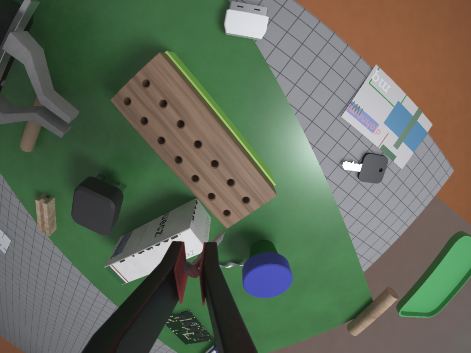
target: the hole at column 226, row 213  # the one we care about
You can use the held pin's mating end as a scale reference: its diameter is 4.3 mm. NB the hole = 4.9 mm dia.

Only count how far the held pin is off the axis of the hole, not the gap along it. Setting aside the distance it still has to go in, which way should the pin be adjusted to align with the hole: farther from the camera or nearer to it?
Farther

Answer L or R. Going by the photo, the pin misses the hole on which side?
L

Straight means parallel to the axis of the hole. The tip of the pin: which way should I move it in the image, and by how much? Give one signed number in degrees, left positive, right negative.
26°

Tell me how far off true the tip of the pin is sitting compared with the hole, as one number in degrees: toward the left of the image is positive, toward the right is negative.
-26°
